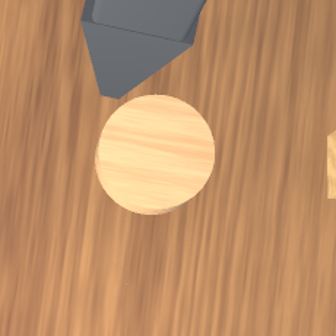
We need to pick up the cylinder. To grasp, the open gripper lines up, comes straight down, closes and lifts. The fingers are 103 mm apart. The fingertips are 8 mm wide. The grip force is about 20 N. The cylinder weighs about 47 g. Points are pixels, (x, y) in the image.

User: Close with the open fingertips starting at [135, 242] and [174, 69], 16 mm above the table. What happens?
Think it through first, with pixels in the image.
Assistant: Way in: clear.
The fingers overlap it by 8 mm from their tips.
Width at the pads: 64 mm
Once gripped, the pads press on it head-on.
Weight: about 47 g
Center of mass: [153, 155], 0 mm horizontally from the middle of where it's gripped
The pads can hold that.
Answer: It's held firmly, and lifts cleanly.
